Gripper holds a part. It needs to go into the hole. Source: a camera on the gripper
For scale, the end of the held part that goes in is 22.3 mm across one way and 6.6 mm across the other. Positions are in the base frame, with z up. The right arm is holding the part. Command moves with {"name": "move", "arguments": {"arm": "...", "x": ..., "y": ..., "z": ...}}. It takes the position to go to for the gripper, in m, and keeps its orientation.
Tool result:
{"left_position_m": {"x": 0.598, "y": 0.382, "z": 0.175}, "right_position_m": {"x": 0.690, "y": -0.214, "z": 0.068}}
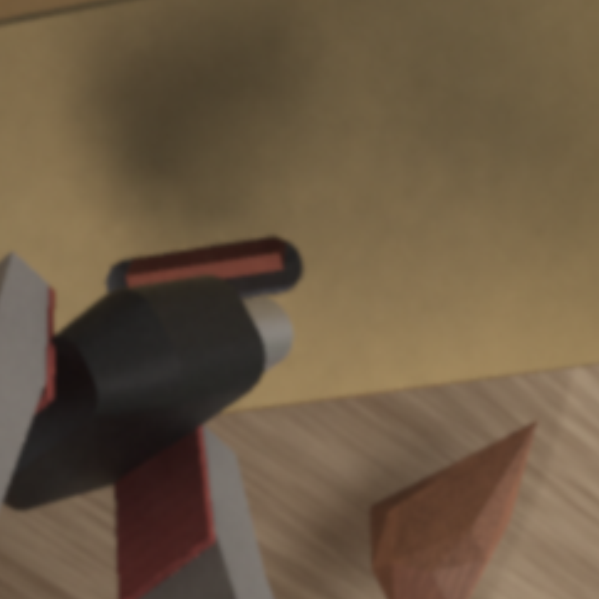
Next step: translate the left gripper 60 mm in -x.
{"name": "move", "arguments": {"arm": "left", "x": 0.538, "y": 0.382, "z": 0.175}}
